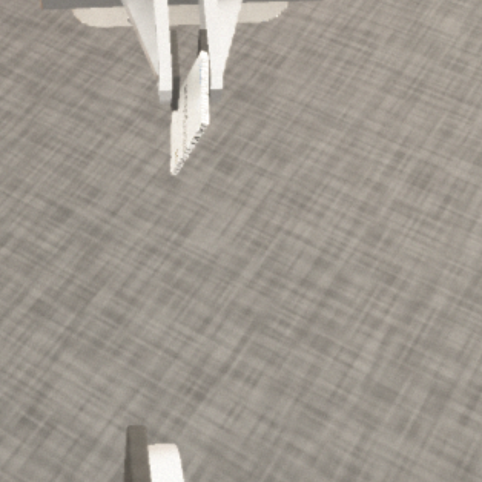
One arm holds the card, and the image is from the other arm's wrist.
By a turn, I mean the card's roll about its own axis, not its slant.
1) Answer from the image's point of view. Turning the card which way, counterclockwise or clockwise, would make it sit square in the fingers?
counterclockwise

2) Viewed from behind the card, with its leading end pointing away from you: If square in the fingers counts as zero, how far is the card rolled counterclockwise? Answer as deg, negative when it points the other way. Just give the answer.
21.0

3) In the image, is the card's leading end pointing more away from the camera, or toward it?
toward
